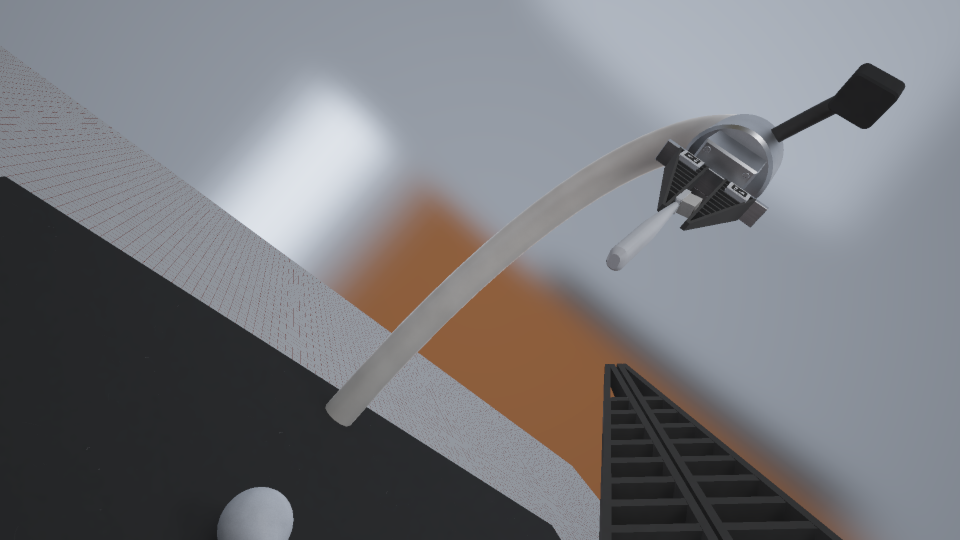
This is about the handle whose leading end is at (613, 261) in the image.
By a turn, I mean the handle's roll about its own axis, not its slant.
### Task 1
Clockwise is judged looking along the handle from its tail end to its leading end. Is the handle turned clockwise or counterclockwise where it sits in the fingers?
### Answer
Clockwise
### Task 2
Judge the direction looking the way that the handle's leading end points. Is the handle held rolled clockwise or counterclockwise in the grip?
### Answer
Clockwise
